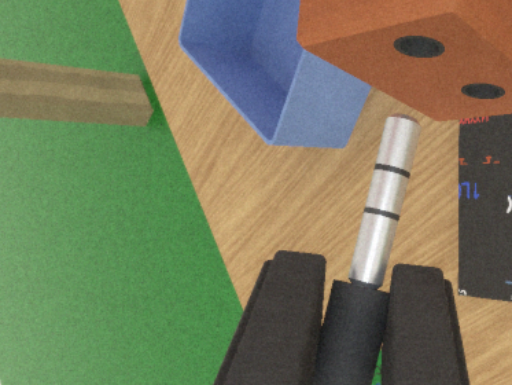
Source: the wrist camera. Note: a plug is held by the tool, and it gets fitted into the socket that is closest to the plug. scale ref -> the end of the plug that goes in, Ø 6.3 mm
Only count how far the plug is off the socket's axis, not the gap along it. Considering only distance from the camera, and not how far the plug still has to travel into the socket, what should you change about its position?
Move it closer to the camera
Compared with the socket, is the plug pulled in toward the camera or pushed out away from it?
Pushed out
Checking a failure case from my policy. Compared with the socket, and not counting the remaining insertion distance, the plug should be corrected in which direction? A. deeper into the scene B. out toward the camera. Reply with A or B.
B
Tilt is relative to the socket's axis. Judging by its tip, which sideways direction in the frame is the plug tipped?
Right
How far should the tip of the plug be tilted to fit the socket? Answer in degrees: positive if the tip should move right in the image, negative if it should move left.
-8°
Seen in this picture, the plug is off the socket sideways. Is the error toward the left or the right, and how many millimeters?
Toward the left, 1.0 mm
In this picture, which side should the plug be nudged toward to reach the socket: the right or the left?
It should be nudged toward the right.
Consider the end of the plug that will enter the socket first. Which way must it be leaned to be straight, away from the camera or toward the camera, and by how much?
Away from the camera, 2°
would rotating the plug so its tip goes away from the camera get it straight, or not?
yes
